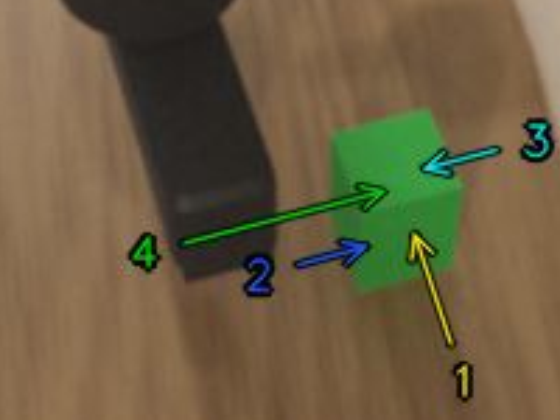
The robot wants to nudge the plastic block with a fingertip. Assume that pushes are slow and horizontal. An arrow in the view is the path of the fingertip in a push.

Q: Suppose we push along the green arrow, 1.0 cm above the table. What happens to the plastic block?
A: It slides, and turns clockwise by about 30° (seen from above).
